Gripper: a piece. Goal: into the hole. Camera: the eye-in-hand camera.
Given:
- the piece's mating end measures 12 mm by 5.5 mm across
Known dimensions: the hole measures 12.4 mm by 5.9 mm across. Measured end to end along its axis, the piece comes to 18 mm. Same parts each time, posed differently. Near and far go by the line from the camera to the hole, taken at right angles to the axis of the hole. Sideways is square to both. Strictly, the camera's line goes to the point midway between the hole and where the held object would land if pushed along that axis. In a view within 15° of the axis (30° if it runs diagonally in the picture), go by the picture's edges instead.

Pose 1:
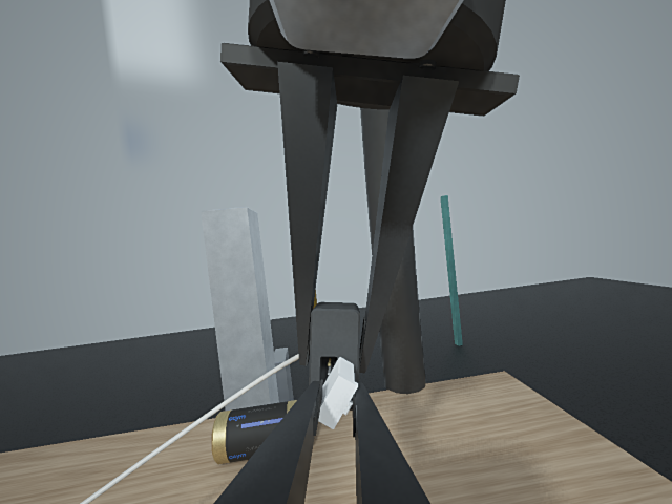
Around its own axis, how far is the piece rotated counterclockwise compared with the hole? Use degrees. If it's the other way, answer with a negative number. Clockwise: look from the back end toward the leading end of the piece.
-28
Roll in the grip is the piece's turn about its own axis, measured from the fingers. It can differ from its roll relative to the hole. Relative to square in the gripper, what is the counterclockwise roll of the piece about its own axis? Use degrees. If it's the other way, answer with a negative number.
-28
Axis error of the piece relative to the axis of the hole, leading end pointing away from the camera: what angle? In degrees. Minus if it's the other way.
-1
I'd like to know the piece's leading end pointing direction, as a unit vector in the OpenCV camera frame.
[0.02, 0.02, 1.00]

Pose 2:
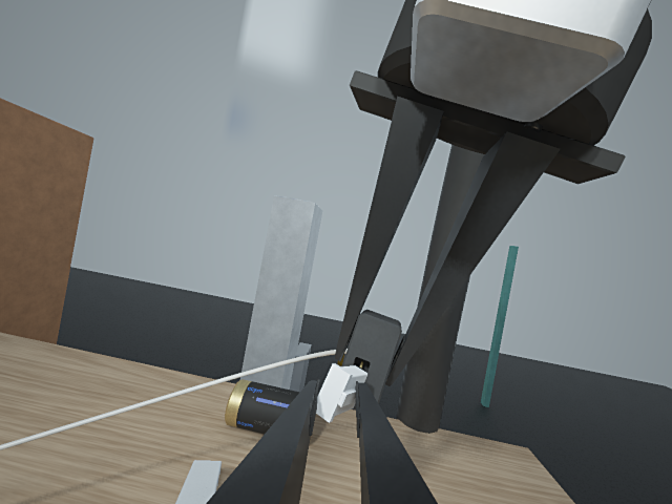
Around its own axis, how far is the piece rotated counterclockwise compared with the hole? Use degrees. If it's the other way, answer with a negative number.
-5
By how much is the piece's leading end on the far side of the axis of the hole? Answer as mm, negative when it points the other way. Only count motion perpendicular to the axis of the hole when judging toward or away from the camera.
+0.1
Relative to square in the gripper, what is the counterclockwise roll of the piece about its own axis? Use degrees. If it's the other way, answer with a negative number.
-25
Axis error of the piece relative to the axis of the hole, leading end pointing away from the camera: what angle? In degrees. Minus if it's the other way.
+7
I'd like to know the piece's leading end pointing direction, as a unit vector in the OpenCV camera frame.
[0.39, 0.30, 0.87]

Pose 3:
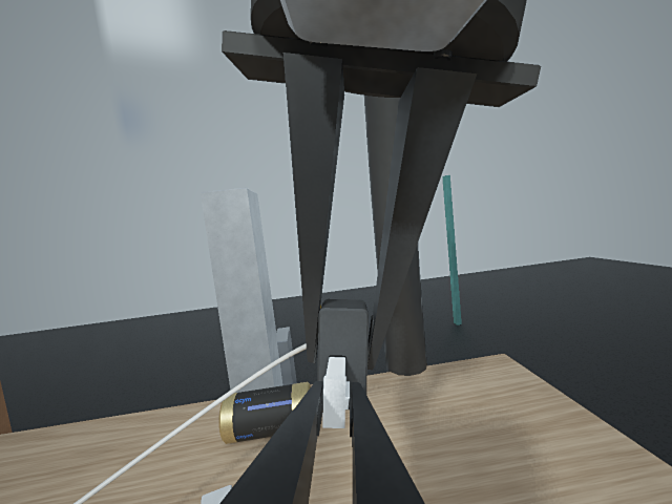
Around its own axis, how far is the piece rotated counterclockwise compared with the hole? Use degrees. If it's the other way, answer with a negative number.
0
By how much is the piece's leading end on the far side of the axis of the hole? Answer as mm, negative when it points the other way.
0.0
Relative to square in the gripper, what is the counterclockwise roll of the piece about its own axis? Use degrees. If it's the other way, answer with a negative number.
0
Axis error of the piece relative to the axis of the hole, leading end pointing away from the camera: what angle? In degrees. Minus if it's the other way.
0
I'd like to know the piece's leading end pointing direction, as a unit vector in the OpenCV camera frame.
[0.03, -0.03, 1.00]

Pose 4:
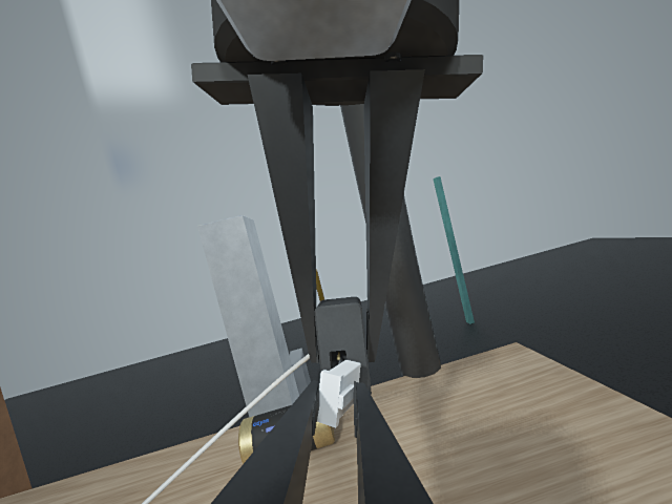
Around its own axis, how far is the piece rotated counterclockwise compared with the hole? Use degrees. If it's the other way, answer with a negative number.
-12
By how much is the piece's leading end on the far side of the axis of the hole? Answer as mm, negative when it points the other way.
+1.5
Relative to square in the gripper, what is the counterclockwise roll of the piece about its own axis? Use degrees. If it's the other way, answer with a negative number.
-5
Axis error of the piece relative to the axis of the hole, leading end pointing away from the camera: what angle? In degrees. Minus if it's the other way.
+4
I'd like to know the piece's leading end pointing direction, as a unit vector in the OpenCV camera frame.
[0.39, 0.09, 0.92]

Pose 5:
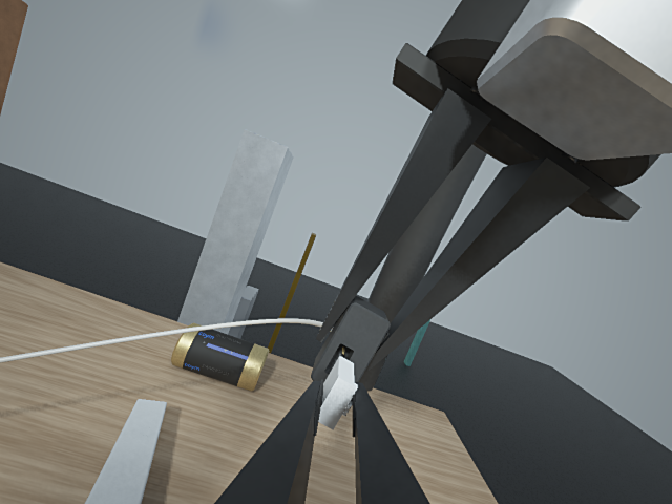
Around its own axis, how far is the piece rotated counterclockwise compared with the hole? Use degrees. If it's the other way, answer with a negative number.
0
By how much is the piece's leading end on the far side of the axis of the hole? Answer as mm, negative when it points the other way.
0.0
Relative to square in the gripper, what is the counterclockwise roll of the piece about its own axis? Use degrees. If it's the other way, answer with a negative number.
-28
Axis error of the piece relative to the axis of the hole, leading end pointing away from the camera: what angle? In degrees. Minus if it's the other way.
0
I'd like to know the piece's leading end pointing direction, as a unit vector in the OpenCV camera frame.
[0.03, -0.03, 1.00]

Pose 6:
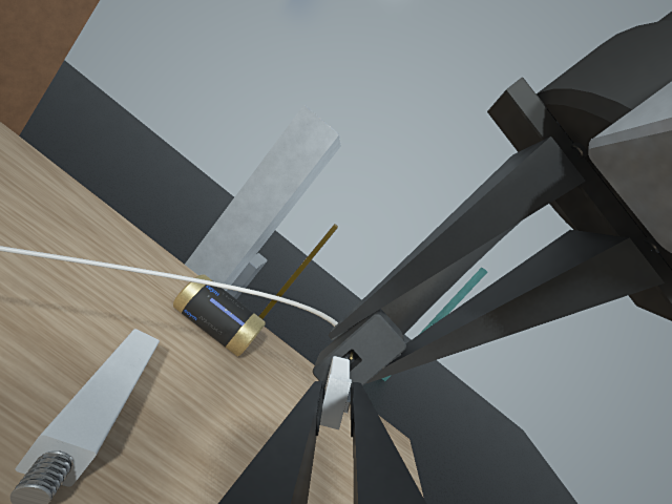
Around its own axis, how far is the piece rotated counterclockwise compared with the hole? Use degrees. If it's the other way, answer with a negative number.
+34
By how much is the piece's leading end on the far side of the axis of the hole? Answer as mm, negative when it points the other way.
-0.5
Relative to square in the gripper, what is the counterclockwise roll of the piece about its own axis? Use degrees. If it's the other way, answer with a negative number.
-12
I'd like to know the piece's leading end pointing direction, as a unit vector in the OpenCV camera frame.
[0.03, -0.03, 1.00]

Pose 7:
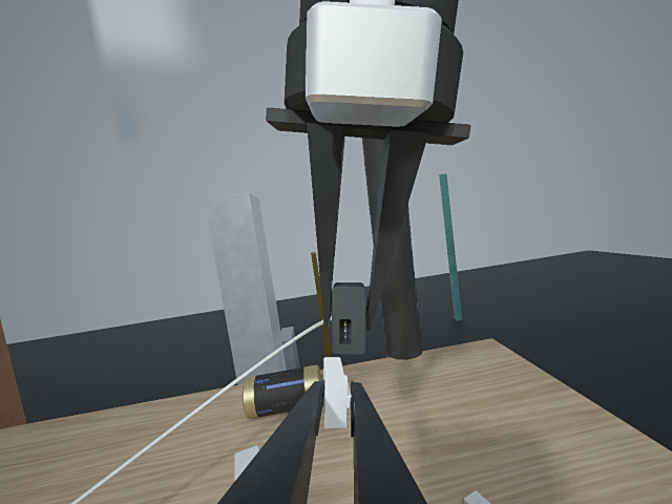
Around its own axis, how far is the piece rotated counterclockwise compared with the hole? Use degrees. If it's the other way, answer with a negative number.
-2
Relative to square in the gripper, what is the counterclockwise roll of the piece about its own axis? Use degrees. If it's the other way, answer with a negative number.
0
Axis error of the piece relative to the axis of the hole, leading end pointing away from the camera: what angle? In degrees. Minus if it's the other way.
+1
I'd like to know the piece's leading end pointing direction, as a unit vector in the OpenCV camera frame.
[-0.09, -0.02, 1.00]
